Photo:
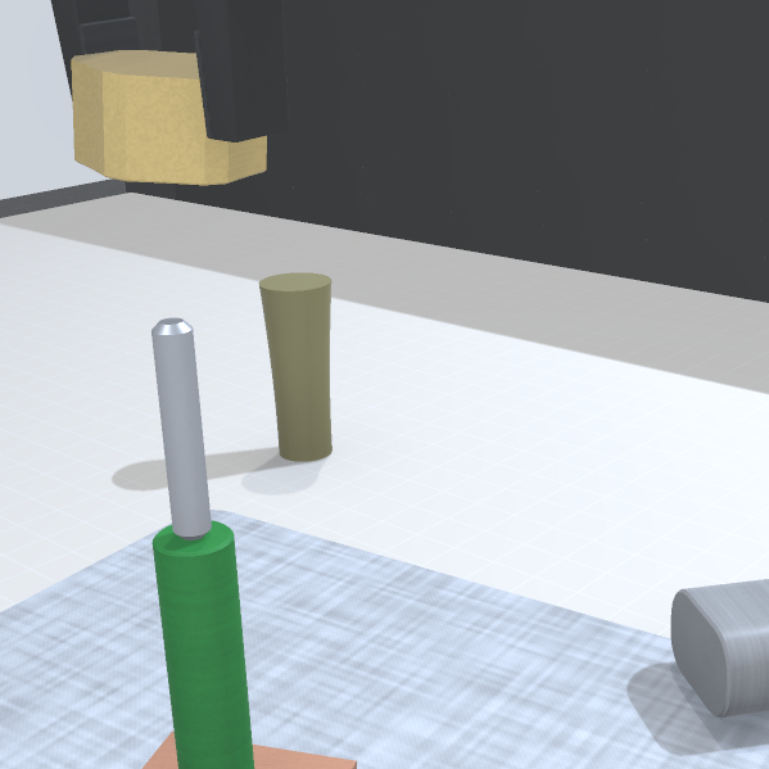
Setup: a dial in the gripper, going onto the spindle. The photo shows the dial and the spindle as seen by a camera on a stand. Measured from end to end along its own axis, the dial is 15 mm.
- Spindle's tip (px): (171, 321)
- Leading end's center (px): (172, 164)
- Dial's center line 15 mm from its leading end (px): (171, 65)
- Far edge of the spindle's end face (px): (171, 317)
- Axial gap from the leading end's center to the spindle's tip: 24.9 mm
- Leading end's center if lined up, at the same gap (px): (155, 167)
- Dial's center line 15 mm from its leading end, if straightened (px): (162, 65)
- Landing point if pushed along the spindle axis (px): (186, 317)
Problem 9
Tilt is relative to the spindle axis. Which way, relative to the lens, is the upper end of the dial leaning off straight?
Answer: Toward the lens
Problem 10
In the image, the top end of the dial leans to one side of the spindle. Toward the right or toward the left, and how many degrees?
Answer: Toward the right, 5°
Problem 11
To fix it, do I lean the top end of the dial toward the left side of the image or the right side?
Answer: Left side
